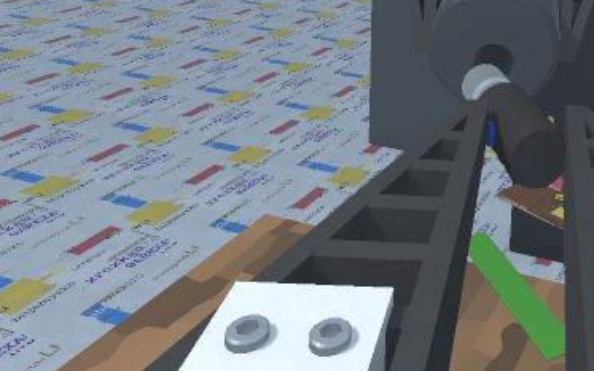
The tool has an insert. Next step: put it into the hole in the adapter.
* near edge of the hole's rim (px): (497, 44)
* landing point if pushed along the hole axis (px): (484, 65)
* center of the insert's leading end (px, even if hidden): (480, 81)
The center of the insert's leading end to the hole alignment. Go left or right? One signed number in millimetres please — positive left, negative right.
-2.1
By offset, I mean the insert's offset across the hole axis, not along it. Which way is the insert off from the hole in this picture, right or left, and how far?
Left, 2.1 mm
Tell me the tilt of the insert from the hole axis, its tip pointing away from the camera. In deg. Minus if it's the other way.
7
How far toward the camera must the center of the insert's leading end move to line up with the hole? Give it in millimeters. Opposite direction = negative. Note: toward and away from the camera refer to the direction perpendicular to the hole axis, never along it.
0.8
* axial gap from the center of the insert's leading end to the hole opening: 10.8 mm
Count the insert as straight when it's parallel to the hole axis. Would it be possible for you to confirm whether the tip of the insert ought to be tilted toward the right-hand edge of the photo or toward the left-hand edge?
It ought to be tilted toward the right-hand edge.
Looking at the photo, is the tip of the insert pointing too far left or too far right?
It's pointing too far left.
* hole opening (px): (493, 64)
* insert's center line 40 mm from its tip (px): (531, 148)
